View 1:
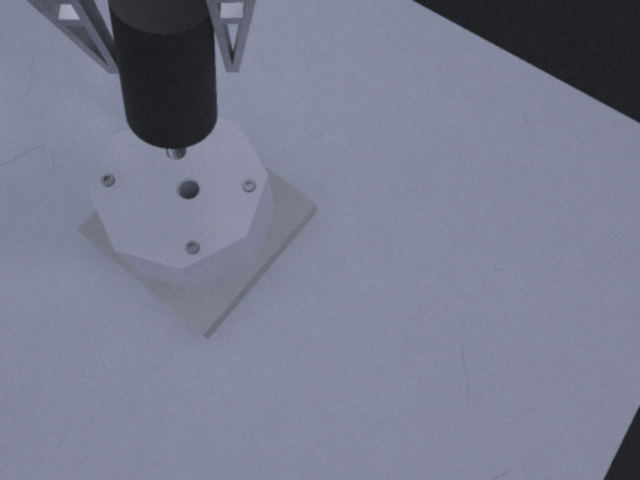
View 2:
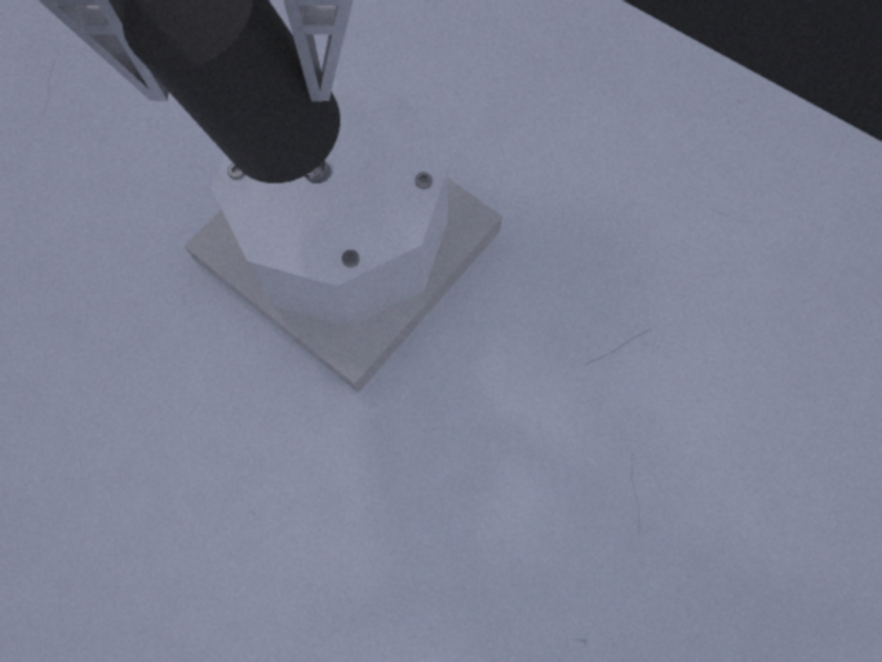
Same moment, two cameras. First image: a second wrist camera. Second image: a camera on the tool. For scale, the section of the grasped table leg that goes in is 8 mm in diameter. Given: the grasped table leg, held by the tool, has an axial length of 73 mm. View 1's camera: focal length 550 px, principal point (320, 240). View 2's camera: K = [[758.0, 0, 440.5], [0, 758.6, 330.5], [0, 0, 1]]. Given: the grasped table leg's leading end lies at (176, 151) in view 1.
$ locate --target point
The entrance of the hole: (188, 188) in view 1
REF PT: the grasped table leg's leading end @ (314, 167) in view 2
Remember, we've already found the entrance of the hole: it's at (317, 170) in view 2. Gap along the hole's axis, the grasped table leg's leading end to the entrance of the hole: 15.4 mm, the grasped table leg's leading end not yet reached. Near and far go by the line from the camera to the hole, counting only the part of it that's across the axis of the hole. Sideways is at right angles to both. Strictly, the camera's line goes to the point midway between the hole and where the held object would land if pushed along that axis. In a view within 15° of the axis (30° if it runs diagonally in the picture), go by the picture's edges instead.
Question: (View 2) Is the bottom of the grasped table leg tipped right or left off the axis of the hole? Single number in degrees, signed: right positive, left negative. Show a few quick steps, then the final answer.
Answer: Bottom at (314, 167)
50 mm back along its center line: (237, 70)
If it were straight, that would be at (278, 46)
The difference has a component of 46.0 px left
At about 4.53 px/mm, that's 46.0 / 4.53 = 10.2 mm
Its top leans asin(10.2 / 50) = 12° that way, so its bottom points right
So: 12
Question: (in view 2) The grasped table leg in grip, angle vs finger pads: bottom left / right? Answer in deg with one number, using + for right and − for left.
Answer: 10
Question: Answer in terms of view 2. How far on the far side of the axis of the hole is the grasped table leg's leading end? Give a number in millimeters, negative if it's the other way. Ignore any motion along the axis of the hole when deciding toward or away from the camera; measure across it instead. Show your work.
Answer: View 2: bottom at (314, 167), hole at (317, 170)
View 1: bottom at (176, 151), hole at (188, 188)
Let g be the gap along the axis, d the offset away from view 2's camera, and s the offset to the right in view 2
s ≈ -0.7 mm
In view 2 it looks 1.0 mm out along the axis: 0.54 g + 0.84 d = 1.0
In view 1 it looks 14.7 mm out along the axis: 0.47 g - 0.87 d + 0.18 s = 14.7
Solving: g = 15.4 mm, d = -8.7 mm
So: -8.7
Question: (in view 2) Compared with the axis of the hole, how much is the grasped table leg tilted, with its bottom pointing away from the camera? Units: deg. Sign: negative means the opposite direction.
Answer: 3
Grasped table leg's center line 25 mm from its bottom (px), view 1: (172, 110)
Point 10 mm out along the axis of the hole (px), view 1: (182, 178)
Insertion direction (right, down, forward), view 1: [0.00, 0.33, 0.94]
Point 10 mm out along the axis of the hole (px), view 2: (312, 152)
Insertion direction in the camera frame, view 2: [0.00, 0.34, 0.94]
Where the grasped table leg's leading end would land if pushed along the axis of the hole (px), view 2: (322, 194)
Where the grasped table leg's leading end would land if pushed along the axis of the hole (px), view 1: (185, 169)
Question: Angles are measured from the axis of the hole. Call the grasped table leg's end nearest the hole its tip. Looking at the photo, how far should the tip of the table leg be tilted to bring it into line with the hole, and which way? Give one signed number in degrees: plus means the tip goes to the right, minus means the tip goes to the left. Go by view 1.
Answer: 12°
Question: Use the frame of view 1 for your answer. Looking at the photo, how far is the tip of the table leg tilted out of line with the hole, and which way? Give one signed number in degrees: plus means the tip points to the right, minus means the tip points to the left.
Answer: -12°
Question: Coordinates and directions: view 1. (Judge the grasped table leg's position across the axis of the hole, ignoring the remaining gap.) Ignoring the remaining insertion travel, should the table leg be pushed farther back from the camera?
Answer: No.
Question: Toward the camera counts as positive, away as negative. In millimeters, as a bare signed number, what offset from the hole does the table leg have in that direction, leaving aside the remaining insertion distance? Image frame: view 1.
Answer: -8.5
